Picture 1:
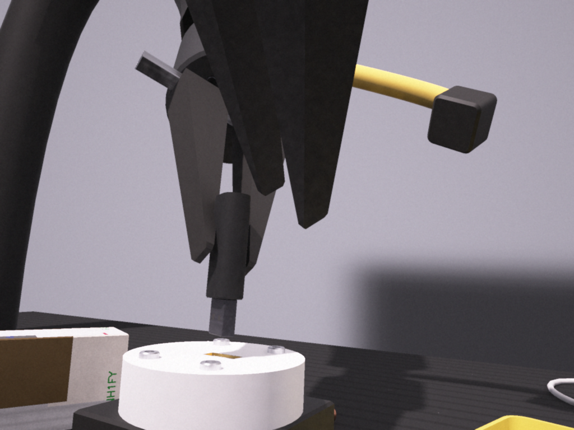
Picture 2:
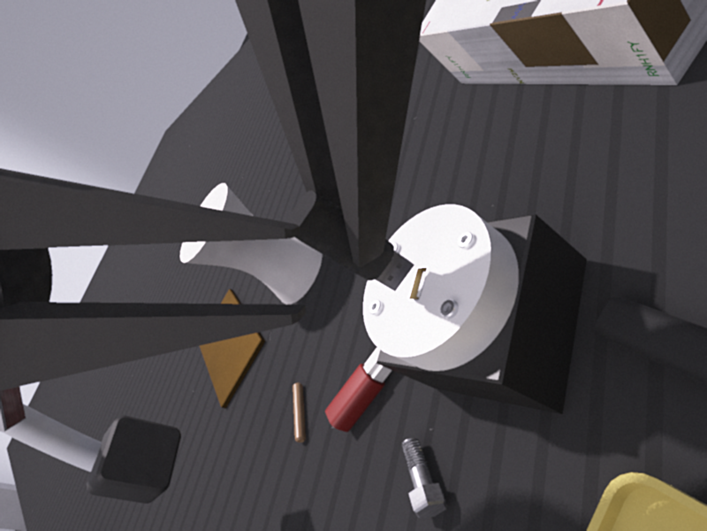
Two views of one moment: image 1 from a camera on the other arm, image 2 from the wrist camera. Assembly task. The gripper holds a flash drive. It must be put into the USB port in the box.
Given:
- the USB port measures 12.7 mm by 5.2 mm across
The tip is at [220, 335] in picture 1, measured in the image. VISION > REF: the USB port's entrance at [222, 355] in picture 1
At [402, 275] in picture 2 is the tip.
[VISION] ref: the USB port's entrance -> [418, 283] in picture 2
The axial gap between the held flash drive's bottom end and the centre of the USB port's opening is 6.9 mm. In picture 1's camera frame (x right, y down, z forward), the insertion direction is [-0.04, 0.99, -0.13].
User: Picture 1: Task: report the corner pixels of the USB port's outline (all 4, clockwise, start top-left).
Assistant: [202, 354], [212, 352], [242, 357], [233, 359]

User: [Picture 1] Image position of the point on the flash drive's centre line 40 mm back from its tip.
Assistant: [231, 217]

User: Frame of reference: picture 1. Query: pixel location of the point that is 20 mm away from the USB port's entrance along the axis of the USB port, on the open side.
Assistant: [226, 295]

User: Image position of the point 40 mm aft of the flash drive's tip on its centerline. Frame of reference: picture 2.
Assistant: [318, 223]

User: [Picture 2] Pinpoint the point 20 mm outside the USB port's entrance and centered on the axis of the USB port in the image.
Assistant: [379, 260]

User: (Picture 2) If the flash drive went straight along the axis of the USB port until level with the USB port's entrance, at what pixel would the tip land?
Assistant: [415, 283]

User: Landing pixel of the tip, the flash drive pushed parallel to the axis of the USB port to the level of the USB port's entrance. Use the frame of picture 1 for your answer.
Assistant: [219, 356]

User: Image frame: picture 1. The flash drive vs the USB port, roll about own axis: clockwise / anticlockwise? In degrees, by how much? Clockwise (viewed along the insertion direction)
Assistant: Clockwise, 30°

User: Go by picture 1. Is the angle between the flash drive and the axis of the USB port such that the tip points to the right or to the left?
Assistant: Left

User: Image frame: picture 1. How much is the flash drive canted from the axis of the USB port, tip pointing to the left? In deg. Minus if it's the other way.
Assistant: 2

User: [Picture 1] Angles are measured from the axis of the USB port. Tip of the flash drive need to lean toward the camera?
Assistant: No

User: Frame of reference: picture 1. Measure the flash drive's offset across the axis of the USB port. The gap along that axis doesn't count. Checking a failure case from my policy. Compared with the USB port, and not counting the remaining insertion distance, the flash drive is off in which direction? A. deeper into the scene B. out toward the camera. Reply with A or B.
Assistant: B

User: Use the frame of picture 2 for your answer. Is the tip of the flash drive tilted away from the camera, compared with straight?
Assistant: Yes

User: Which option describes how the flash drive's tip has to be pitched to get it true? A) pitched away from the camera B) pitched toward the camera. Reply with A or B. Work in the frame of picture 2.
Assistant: B
